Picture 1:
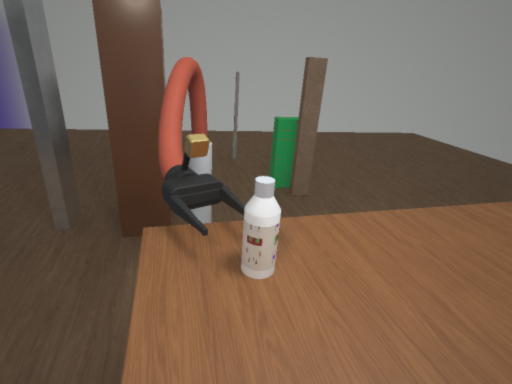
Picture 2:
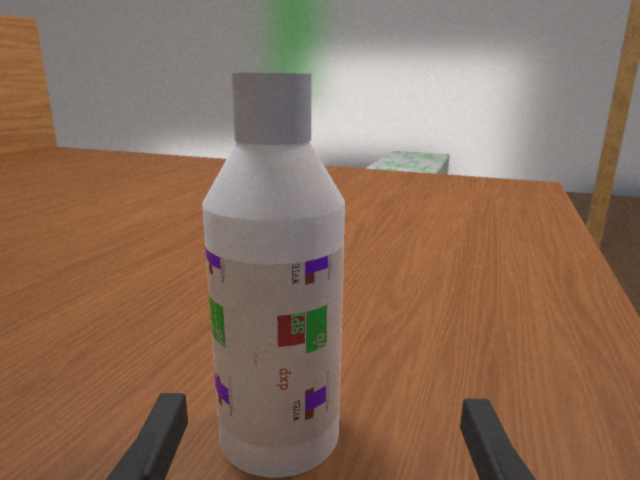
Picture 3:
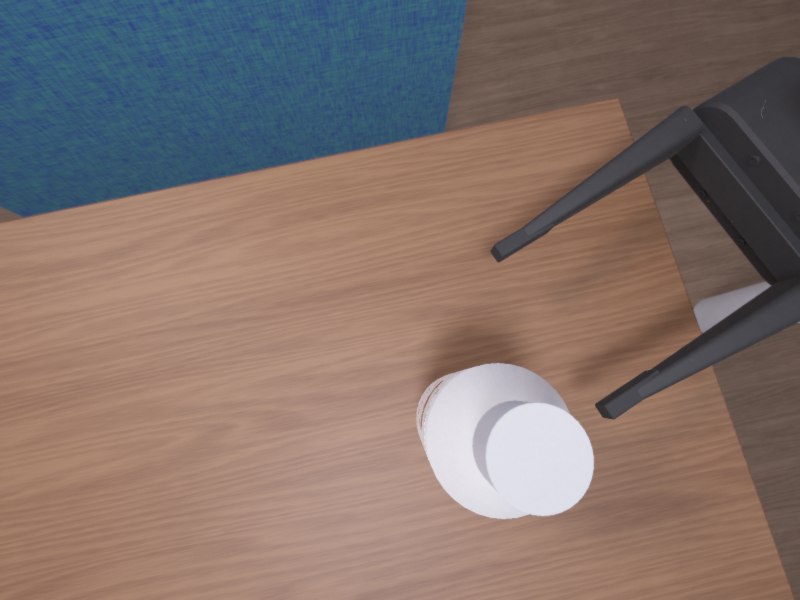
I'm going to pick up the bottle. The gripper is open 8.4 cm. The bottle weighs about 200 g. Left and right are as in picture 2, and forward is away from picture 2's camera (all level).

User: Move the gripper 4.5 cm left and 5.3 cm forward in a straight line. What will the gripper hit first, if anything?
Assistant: The bottle
